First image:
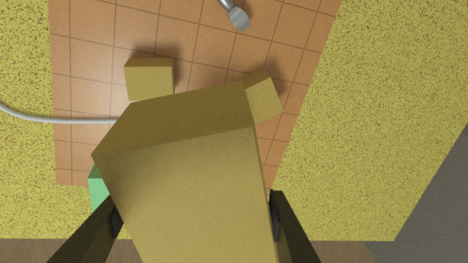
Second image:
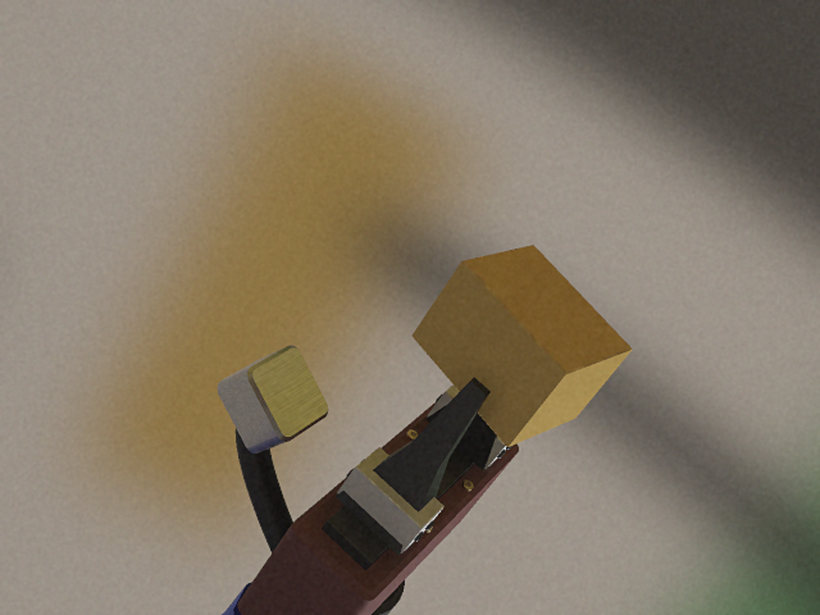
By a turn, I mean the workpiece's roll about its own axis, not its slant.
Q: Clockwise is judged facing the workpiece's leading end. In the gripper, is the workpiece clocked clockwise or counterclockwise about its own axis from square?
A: clockwise
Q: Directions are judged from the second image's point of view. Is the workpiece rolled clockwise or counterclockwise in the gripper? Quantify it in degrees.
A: 13 deg clockwise
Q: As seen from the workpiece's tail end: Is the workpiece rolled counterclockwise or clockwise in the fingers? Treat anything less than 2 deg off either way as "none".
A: counterclockwise
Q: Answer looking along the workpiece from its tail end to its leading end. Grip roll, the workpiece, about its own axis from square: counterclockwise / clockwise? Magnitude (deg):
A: 13 deg counterclockwise
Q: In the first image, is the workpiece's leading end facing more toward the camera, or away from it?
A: away
